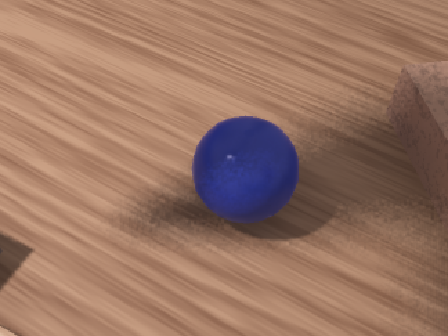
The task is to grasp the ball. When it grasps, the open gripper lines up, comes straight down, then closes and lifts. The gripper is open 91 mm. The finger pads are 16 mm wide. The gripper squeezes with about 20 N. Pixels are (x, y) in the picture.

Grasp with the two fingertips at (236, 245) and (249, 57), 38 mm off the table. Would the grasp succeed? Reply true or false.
false
